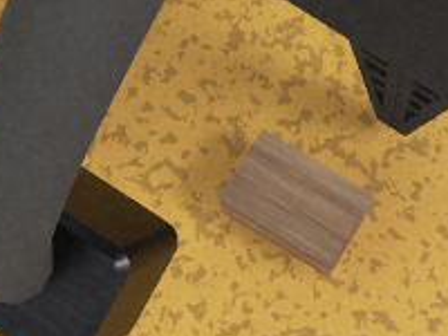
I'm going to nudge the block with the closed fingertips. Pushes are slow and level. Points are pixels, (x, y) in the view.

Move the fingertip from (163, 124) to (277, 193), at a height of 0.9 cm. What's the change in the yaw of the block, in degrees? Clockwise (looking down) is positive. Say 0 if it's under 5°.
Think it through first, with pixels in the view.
In the view, it goes mostly right.
The center of mass is at (296, 204).
The push's line passes through the center of mass.
Pushing right, through the center of mass, slides it with almost no turn.
Answer: 0
